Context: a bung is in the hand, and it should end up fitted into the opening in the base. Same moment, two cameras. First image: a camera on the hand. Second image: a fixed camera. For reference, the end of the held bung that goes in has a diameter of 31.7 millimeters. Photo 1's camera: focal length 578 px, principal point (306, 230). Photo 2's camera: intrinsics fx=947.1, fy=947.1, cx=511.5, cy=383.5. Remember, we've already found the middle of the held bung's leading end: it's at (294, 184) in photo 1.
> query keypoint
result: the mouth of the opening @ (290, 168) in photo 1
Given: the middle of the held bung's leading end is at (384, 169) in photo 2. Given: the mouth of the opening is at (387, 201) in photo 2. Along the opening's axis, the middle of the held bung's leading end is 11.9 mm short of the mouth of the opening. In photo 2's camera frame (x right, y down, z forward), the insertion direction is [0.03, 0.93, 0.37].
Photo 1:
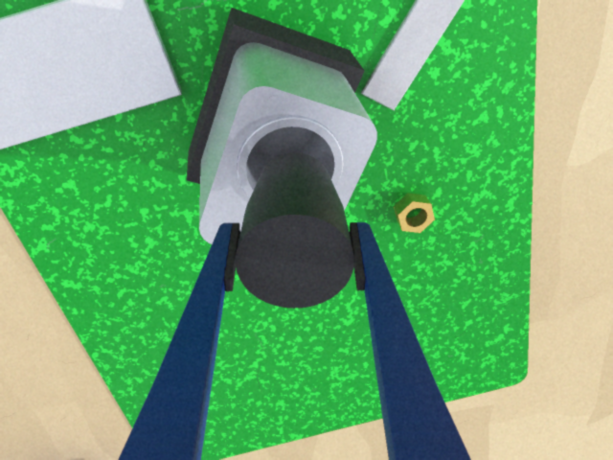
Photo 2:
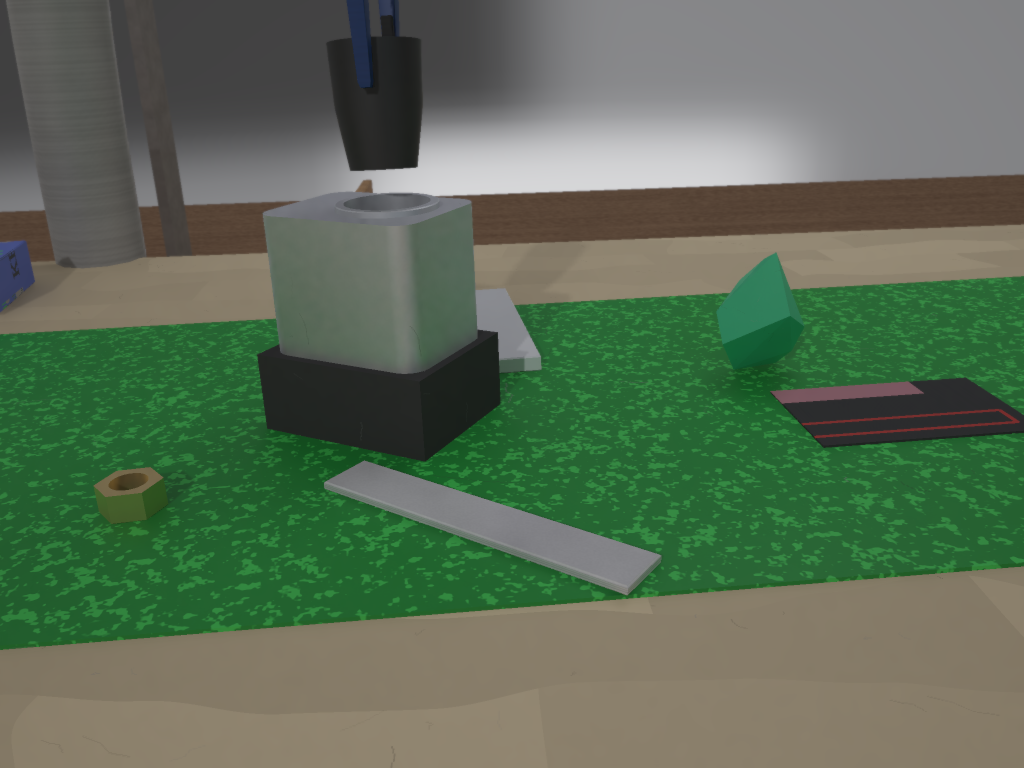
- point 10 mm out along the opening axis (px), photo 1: (294, 181)
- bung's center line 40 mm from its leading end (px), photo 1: (294, 255)
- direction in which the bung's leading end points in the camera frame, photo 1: [-0.02, -0.57, 0.82]
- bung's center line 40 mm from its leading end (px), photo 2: (374, 54)
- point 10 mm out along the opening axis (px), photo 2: (385, 174)
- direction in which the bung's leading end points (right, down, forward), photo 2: [0.05, 0.97, 0.24]
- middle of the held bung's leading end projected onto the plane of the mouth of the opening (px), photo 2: (386, 201)
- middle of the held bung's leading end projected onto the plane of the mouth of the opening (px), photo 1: (290, 168)
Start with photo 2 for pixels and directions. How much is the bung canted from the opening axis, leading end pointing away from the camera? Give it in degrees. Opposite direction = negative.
-7
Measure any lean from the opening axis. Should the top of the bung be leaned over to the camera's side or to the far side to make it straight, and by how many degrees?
To the camera's side, 7 degrees.
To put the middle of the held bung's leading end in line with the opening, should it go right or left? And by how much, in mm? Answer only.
0 mm
